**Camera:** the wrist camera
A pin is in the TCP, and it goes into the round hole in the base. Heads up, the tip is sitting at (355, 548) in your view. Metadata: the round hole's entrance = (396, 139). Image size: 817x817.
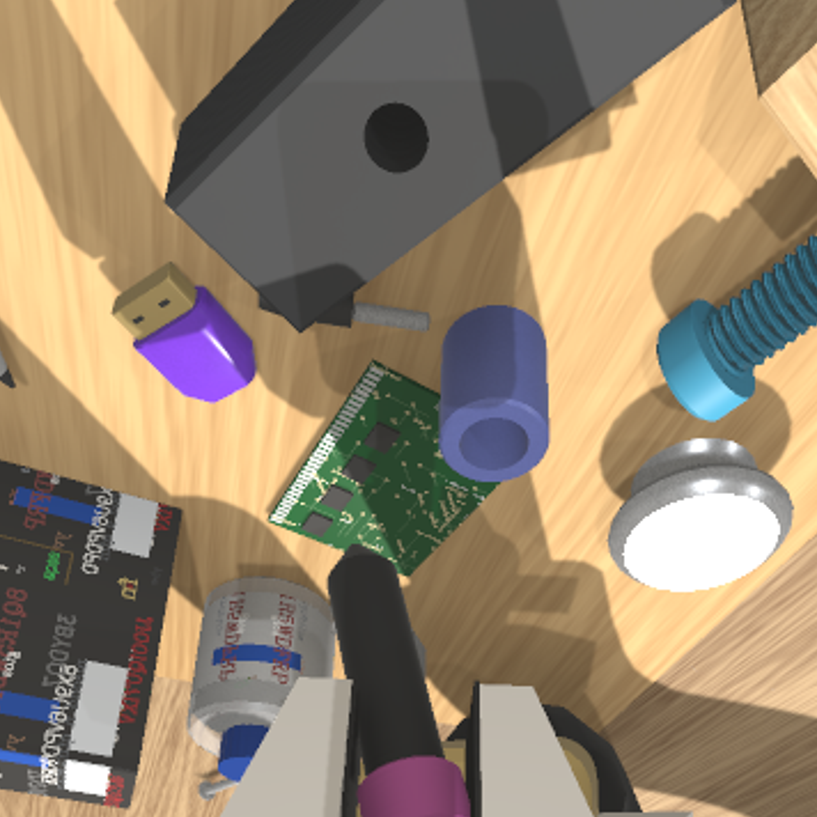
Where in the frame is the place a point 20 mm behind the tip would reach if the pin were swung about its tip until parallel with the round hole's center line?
(346, 666)
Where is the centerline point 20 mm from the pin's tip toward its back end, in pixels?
(379, 655)
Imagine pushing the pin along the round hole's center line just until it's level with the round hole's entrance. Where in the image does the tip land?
(380, 200)
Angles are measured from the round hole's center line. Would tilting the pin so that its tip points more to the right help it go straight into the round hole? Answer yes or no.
yes
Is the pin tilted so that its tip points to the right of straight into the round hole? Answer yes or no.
no
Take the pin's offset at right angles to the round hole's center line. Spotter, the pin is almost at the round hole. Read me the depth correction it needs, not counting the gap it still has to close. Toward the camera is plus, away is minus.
+10.6 mm
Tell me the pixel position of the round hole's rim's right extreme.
(428, 143)
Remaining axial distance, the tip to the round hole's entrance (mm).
77.4 mm
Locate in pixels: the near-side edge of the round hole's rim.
(399, 102)
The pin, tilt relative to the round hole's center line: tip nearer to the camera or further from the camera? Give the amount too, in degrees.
7 degrees further
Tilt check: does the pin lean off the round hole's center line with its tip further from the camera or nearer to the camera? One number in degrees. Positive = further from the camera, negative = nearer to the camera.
7
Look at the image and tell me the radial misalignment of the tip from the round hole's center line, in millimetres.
10.7
